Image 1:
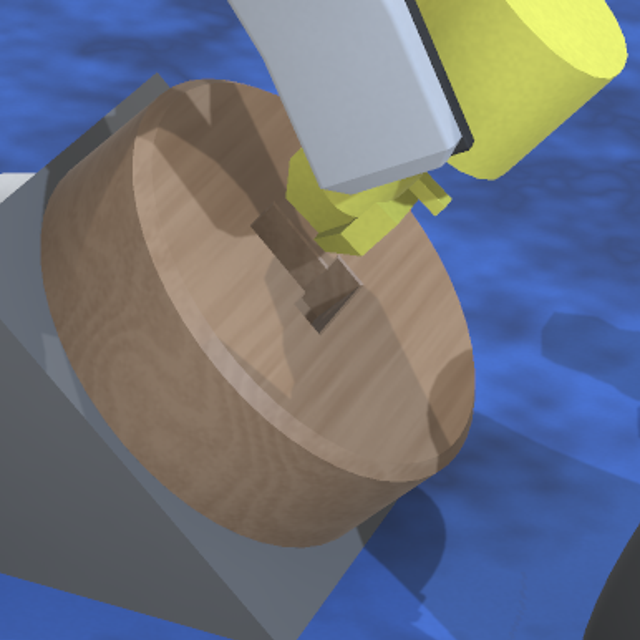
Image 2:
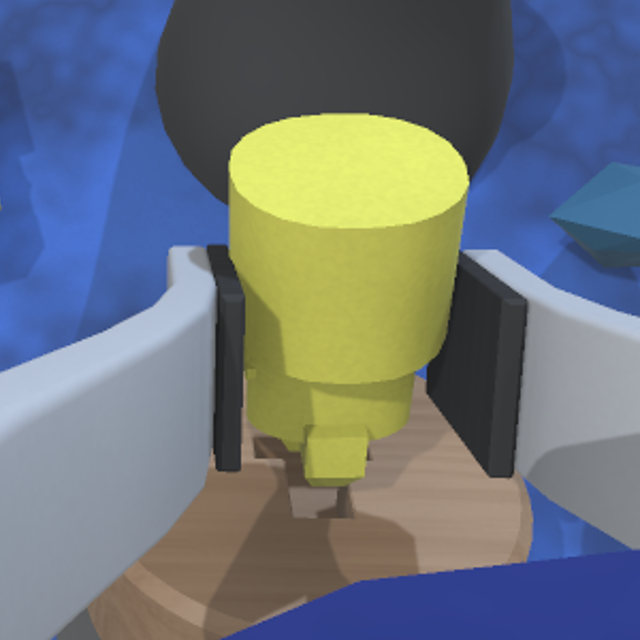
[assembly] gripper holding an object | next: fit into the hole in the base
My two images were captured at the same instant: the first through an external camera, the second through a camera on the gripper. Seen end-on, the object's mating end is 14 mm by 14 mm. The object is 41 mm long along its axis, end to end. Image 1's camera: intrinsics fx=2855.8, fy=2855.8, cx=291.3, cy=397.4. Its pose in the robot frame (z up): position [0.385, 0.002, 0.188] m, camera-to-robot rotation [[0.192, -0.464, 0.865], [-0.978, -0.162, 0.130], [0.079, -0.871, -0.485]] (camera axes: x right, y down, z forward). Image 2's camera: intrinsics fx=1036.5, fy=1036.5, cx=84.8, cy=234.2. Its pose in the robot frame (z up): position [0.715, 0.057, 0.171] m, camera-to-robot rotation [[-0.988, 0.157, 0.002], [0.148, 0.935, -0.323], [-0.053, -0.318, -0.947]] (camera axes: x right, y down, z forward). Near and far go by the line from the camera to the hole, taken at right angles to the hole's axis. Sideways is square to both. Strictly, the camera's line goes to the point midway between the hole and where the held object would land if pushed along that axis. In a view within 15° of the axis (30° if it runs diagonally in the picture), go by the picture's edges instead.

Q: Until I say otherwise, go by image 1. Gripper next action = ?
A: Swing the object's back end 4° toward the bottom of the picture and 2° toward the viewer, pivoting on its tip. Move the object 3.5 mm toward the bottom of the picture. Then guide it straight in.
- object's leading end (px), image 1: (313, 216)
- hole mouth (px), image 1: (302, 261)
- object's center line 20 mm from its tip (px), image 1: (425, 113)
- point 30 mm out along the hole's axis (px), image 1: (480, 127)
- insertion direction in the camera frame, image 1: [-0.68, 0.49, 0.55]
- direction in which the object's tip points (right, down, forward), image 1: [-0.65, 0.56, 0.51]
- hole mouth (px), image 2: (316, 474)
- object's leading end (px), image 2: (323, 462)
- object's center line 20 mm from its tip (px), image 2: (333, 333)
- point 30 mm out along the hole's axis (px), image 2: (339, 272)
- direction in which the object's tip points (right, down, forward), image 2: [0.07, 0.83, 0.55]
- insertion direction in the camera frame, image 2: [0.02, 0.87, 0.49]
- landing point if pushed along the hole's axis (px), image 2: (319, 494)
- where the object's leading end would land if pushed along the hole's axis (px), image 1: (283, 238)
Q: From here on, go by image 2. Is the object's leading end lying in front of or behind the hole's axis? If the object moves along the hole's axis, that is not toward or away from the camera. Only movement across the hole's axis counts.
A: in front
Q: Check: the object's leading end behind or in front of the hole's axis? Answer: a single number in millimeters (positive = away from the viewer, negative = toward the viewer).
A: -3.5
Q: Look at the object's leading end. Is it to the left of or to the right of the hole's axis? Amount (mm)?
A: right, 0.7 mm
